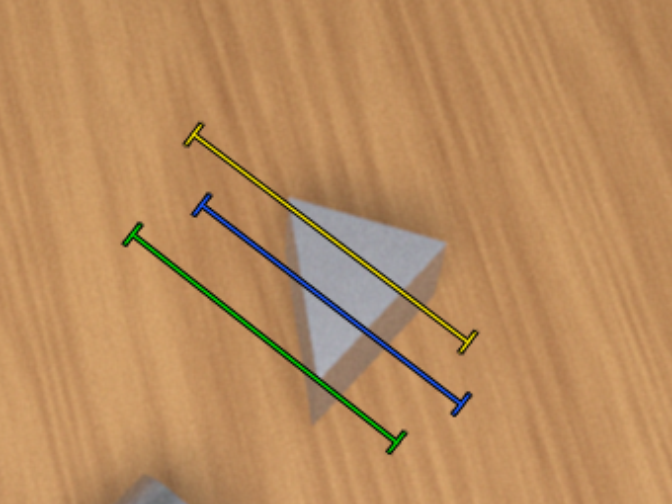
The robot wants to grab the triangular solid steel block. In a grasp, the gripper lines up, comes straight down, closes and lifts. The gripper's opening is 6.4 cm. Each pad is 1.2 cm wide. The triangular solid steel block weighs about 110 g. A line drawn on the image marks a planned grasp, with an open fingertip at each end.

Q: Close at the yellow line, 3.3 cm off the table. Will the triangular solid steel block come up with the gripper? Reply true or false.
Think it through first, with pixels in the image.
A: Open fingertips: [193, 134] and [467, 342]
Way in: clear.
Between the pads: nothing. They close 0.5 cm short of it.
Answer: false
